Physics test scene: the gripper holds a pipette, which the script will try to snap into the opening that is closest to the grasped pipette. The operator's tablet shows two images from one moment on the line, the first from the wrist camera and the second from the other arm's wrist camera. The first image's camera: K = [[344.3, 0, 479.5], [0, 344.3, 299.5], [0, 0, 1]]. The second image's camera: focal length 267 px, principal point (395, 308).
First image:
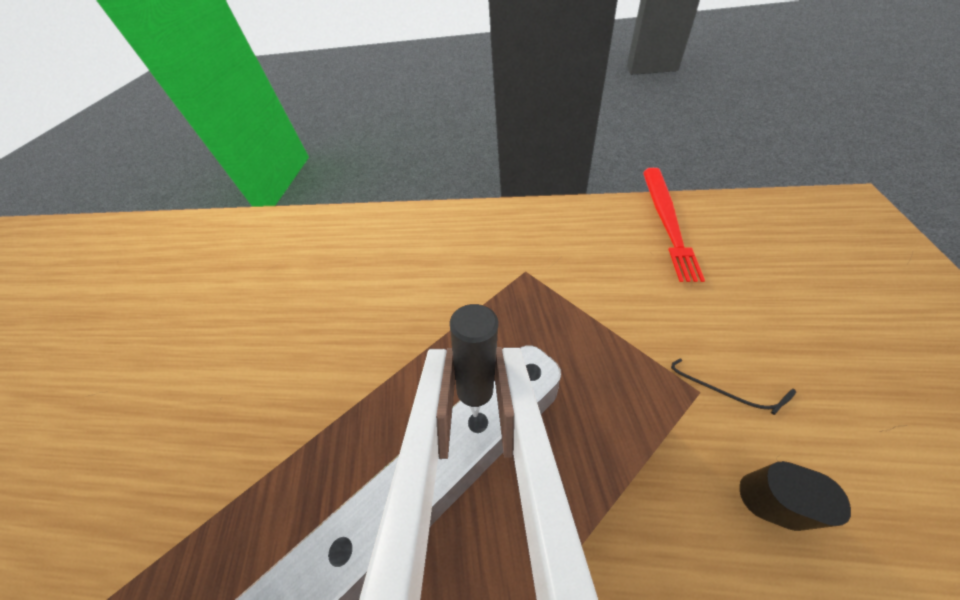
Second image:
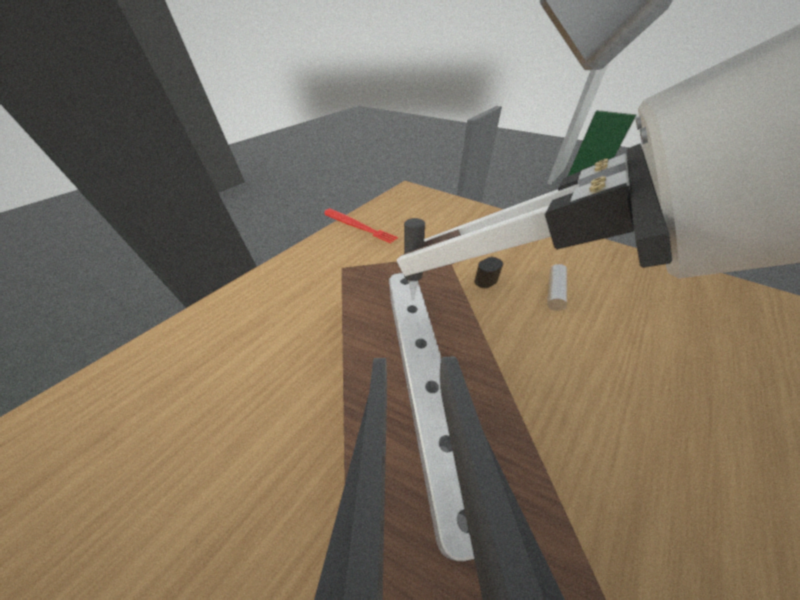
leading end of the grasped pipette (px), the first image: (475, 415)
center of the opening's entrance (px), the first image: (478, 422)
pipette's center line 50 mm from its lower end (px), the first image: (474, 349)
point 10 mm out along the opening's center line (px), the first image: (475, 414)
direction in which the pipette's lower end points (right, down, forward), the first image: [0.00, 0.66, 0.75]
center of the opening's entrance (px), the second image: (412, 309)
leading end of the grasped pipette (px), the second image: (412, 300)
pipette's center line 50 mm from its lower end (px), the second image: (414, 243)
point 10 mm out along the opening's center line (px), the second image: (412, 300)
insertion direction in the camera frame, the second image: [0.03, 0.67, 0.74]
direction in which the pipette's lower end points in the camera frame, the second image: [0.02, 0.76, 0.65]
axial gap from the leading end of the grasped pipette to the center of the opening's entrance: 10.5 mm
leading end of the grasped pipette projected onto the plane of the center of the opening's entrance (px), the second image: (412, 309)
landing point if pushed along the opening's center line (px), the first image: (478, 423)
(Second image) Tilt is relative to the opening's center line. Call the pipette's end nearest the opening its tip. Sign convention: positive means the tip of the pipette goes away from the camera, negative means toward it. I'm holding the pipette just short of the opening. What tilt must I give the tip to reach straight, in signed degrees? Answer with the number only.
7
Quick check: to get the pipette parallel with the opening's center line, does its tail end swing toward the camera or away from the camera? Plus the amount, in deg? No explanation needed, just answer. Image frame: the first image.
toward, 1°
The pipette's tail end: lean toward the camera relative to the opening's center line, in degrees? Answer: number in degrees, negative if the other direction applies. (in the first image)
-1
